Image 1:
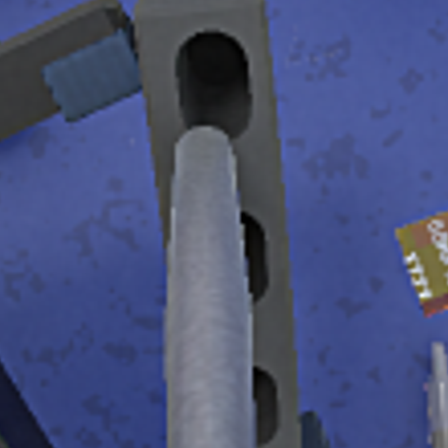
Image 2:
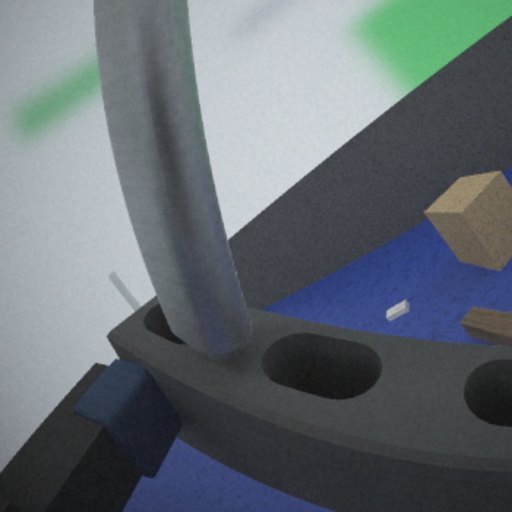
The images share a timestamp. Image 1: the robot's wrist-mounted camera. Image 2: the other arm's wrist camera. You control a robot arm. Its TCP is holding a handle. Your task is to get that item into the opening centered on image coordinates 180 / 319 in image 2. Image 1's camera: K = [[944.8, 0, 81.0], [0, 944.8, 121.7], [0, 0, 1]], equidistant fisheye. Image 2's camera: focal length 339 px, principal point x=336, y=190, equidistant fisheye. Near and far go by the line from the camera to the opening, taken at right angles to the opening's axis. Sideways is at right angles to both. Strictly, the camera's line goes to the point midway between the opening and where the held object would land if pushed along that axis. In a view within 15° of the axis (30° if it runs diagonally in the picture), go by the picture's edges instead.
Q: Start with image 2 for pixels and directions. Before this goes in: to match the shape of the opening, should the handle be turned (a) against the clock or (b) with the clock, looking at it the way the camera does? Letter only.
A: a

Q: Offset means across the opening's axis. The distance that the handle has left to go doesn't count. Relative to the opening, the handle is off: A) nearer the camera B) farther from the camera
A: A

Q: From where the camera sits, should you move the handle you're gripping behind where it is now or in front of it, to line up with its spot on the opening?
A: Behind

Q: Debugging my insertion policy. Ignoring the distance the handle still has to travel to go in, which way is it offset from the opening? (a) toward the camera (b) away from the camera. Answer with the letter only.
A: a

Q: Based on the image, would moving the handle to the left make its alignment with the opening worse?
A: No

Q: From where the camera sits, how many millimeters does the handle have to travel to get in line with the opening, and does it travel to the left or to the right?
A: 4 mm, to the left

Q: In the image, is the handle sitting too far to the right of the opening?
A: Yes
